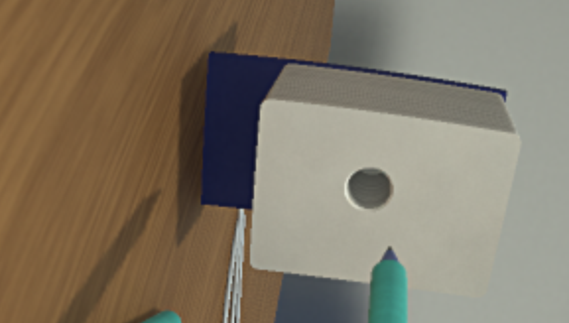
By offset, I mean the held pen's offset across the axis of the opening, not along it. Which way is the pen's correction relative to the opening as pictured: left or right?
Left

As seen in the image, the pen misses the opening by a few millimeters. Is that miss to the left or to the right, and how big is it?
To the right, 8.3 mm

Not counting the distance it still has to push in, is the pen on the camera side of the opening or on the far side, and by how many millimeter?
On the far side, 4.0 mm.

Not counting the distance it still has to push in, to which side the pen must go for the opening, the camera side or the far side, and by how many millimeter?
To the camera side, 4.0 mm.

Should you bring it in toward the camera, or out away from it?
In toward the camera
